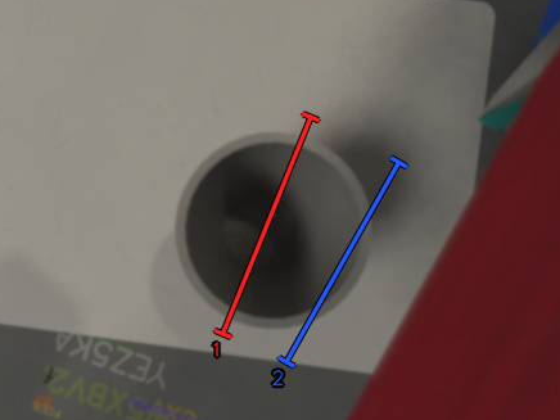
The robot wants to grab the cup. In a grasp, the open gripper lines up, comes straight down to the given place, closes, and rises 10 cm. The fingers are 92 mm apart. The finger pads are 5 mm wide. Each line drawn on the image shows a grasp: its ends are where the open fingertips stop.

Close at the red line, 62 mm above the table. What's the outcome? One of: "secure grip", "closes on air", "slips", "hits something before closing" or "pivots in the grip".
secure grip
